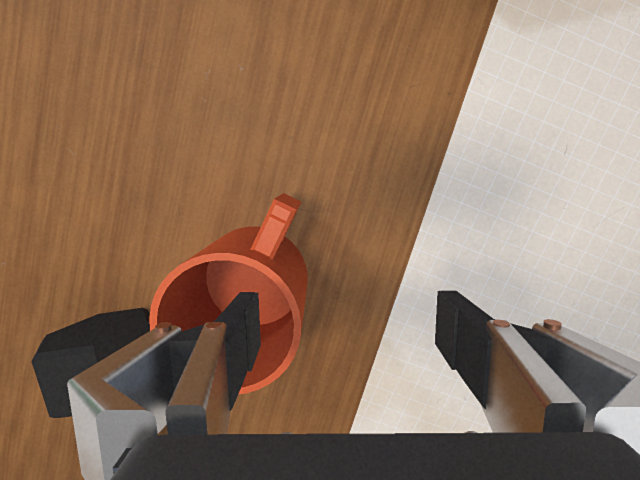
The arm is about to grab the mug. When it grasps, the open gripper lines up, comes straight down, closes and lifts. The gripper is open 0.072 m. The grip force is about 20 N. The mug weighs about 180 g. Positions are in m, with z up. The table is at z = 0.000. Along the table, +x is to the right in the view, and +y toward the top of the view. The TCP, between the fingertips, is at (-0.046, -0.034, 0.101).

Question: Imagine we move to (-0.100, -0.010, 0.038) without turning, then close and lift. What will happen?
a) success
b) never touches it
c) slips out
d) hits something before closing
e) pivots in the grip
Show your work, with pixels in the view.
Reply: Open fingertips: (181, 235) and (307, 233)
Their height above the table: 0.038 m
Way in: clear.
The fingers overlap it by 0.042 m from their tips.
Width at the pads: 0.054 m
Once gripped, the pads press on it head-on.
Weight: about 180 g
Center of mass: (249, 285), 0.028 m horizontally from the middle of where it's gripped
The pads can hold that.
Answer: a
